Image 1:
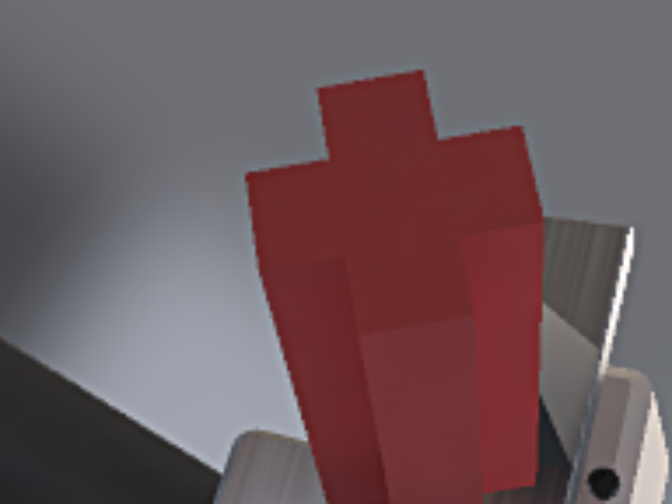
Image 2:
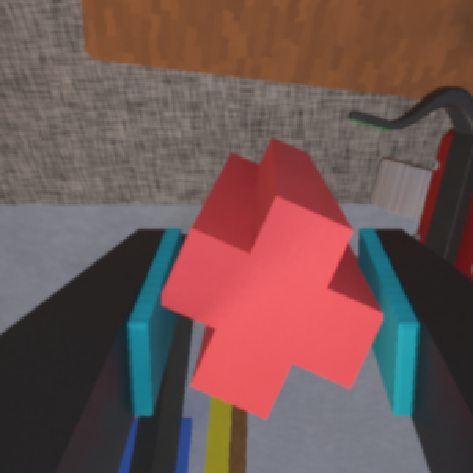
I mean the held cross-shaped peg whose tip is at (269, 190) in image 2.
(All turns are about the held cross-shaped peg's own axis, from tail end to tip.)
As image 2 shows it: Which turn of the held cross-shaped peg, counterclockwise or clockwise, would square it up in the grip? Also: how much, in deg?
Counterclockwise, 24°
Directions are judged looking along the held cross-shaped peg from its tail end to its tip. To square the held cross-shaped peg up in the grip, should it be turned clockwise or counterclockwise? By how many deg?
Counterclockwise, 24°
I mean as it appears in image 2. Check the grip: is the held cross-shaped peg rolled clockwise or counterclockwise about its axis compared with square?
Clockwise
